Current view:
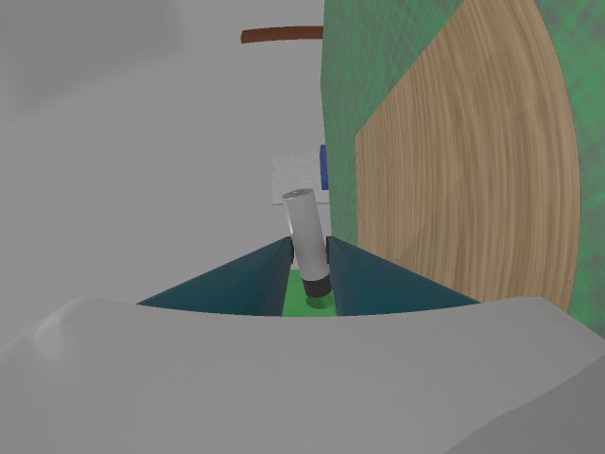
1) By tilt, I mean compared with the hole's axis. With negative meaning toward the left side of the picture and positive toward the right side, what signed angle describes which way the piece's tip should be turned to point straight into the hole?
-10°

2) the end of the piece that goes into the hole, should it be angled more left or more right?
left

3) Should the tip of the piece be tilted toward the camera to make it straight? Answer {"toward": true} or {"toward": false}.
{"toward": true}

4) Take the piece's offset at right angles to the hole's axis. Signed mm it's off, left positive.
1.0 mm

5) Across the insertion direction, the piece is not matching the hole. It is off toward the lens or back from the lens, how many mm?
Toward the lens, 2.1 mm.

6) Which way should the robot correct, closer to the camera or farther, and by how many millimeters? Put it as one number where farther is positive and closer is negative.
+2.1 mm

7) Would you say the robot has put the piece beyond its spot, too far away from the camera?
No
